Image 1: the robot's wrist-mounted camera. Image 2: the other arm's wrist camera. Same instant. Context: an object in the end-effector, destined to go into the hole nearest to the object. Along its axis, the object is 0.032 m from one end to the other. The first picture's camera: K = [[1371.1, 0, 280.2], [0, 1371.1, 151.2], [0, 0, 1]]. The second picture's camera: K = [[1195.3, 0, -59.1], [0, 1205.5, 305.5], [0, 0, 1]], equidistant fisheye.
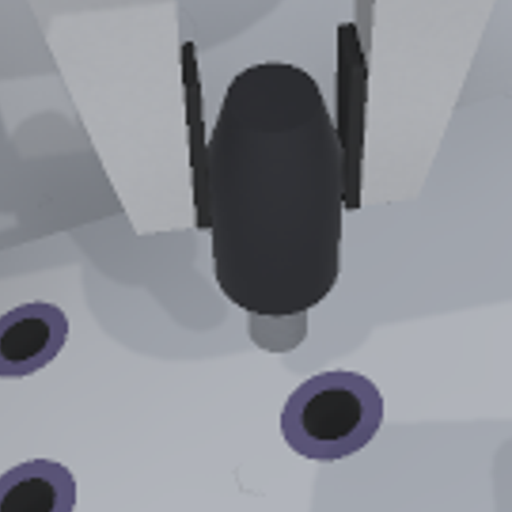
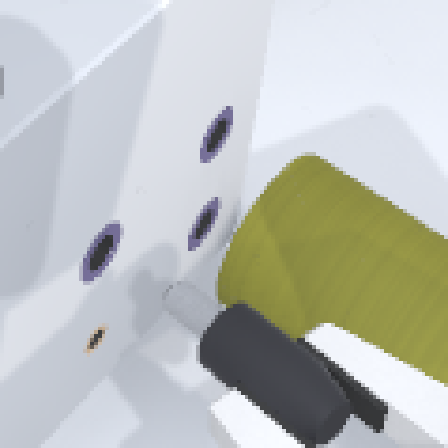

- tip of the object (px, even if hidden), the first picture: (278, 332)
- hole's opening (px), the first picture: (331, 414)
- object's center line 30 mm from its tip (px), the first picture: (273, 117)
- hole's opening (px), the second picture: (101, 252)
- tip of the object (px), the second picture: (173, 292)
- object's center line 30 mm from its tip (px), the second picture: (321, 414)
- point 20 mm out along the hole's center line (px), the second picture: (213, 321)
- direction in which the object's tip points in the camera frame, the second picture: [-0.55, -0.54, 0.63]
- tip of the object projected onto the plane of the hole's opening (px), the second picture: (108, 252)
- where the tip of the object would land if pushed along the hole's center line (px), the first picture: (310, 405)

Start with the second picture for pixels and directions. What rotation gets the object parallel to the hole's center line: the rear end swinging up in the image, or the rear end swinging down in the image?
up

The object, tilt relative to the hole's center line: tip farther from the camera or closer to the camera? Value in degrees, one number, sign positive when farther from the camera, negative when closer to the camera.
14.4

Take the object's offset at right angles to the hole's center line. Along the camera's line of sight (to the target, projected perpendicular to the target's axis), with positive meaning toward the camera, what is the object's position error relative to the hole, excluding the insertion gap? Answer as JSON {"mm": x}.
{"mm": -2.5}

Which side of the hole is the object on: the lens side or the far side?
the far side
